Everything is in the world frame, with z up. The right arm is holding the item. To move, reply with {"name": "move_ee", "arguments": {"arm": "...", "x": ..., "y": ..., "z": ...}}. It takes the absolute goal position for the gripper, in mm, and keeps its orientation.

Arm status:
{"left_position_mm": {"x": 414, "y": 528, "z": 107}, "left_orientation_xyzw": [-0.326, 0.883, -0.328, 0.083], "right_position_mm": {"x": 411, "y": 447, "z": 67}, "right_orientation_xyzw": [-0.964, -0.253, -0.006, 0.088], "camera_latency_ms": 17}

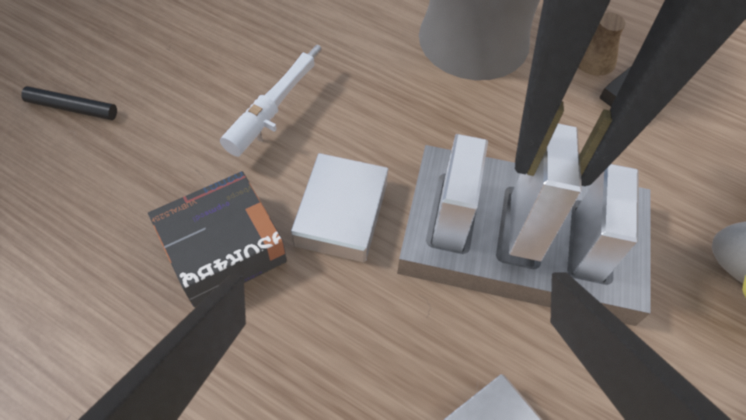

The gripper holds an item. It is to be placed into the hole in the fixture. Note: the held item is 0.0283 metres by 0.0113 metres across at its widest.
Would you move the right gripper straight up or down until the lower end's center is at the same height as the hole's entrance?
{"name": "move_ee", "arguments": {"arm": "right", "x": 411, "y": 447, "z": 62}}
